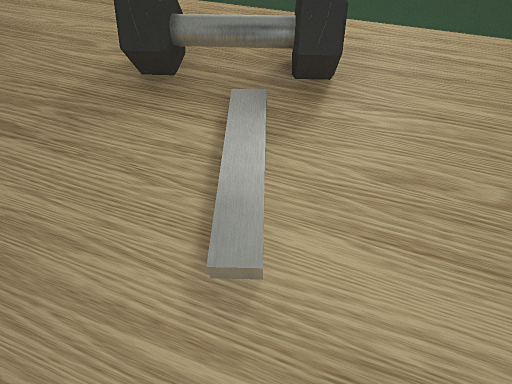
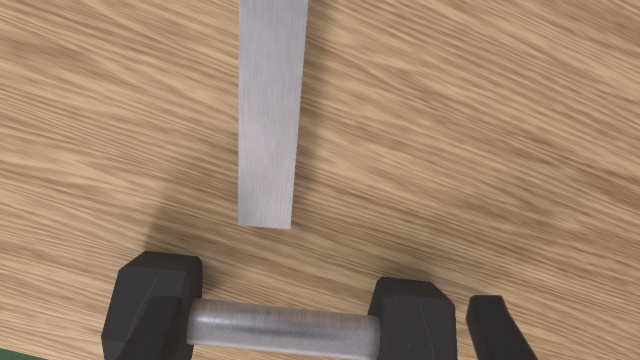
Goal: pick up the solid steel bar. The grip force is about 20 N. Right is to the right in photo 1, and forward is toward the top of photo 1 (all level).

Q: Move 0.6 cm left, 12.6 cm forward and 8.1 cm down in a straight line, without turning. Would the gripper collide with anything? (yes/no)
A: yes
